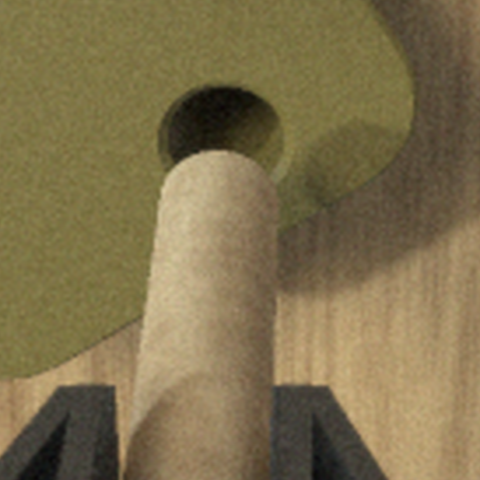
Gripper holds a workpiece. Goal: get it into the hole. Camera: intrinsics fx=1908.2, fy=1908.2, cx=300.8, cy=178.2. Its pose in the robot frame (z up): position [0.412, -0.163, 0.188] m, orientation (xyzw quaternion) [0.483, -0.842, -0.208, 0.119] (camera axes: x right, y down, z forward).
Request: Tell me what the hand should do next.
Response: It's lined up and straight, so slide it straight in.
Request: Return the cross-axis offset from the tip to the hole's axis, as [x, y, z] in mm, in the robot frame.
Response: [0.0, -0.2, 0.0]
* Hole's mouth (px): (225, 144)
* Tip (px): (219, 203)
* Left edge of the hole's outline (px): (166, 139)
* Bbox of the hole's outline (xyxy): [166, 90, 284, 195]
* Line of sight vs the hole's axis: 27 degrees
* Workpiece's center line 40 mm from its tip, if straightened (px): (199, 455)
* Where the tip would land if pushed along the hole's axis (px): (223, 145)
